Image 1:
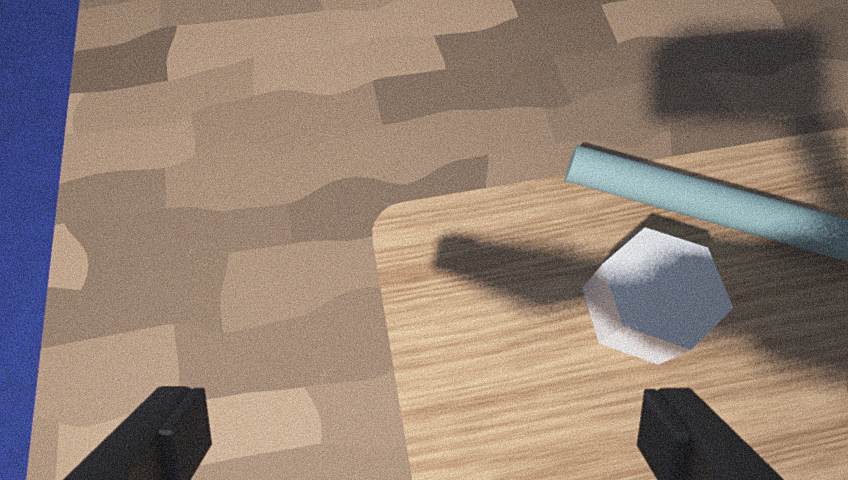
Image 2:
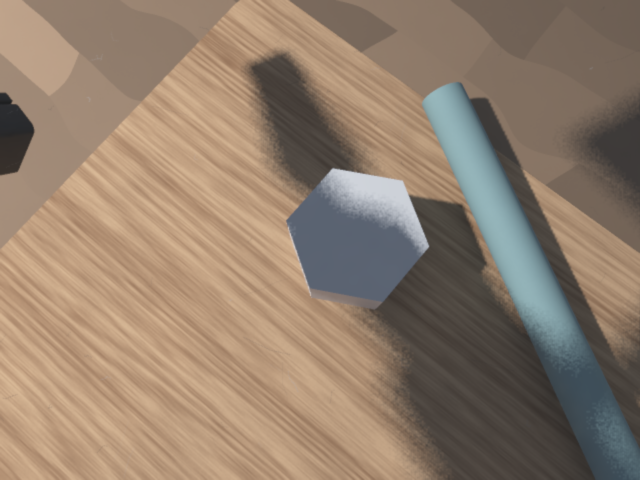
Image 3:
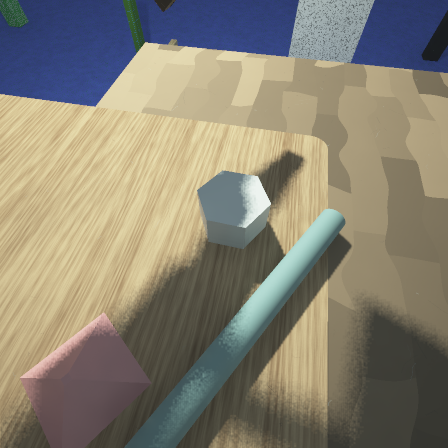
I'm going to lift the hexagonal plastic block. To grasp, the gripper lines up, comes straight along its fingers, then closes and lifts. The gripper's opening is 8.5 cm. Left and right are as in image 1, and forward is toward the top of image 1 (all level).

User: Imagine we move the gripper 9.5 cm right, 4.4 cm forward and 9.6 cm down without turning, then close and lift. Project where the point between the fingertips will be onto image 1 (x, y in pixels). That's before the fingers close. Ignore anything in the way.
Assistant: [660, 323]

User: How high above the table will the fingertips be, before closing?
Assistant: 1.8 cm

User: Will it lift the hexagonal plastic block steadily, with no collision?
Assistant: Yes.
